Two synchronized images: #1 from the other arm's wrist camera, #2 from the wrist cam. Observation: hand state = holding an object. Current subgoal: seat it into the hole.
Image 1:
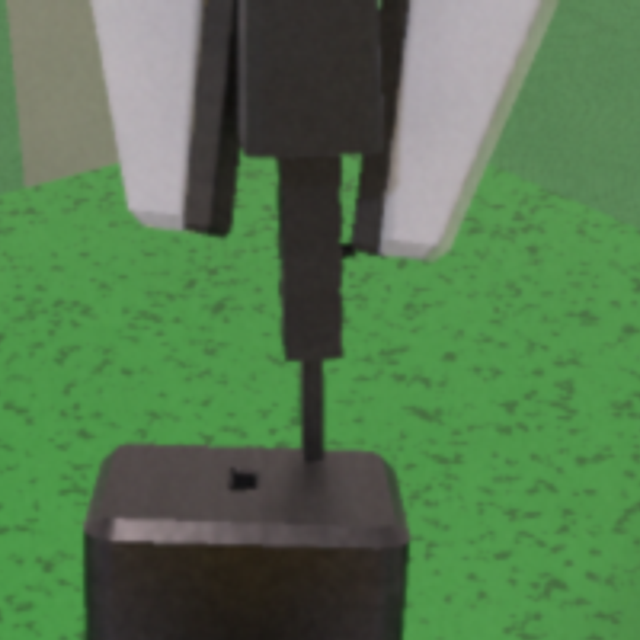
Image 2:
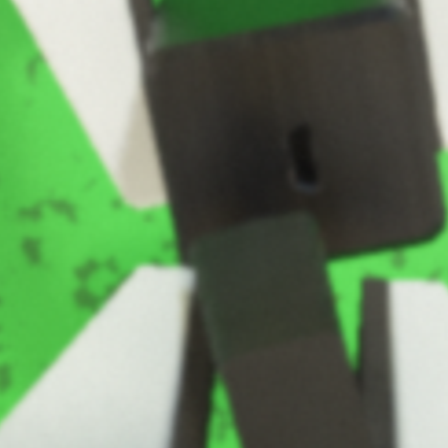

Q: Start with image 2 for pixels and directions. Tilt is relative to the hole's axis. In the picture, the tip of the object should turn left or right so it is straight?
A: right
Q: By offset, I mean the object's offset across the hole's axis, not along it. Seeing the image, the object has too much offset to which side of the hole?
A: The left
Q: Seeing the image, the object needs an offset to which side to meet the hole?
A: The right
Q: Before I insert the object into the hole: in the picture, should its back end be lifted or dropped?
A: Dropped
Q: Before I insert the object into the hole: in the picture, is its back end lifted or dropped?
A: Lifted
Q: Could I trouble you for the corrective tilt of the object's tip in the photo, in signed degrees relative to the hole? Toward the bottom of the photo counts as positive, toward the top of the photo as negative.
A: -3°
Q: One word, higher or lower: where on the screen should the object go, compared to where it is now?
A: higher
